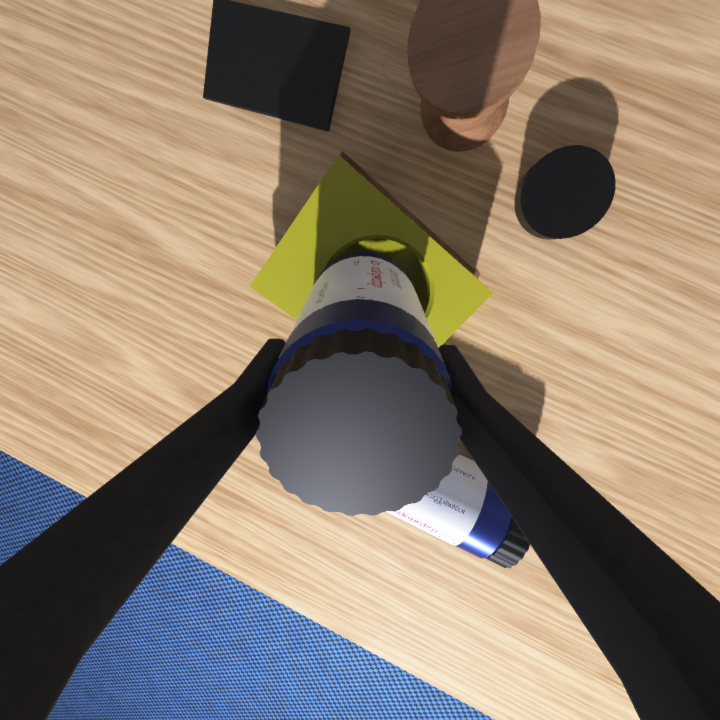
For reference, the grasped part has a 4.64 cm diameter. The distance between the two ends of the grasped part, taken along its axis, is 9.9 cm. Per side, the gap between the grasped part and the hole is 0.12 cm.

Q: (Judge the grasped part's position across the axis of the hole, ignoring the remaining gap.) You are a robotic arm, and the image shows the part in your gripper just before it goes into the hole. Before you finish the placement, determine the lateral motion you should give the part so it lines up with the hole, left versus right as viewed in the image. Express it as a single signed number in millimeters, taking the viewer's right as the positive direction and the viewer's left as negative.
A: +5.9 mm
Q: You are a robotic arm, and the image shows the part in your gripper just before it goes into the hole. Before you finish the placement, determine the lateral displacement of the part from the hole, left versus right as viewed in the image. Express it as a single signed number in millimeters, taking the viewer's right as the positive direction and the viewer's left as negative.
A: -5.9 mm
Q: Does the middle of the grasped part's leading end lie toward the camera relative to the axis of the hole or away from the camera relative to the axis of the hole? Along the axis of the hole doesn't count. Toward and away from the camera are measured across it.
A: away
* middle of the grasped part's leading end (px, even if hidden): (363, 302)
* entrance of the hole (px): (376, 295)
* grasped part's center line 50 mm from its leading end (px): (361, 349)
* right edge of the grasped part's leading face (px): (410, 301)
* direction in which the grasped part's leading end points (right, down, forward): [0.02, -0.45, 0.89]
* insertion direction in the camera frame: [0.02, -0.44, 0.90]
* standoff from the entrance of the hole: 1.8 mm
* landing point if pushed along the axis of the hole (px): (363, 301)
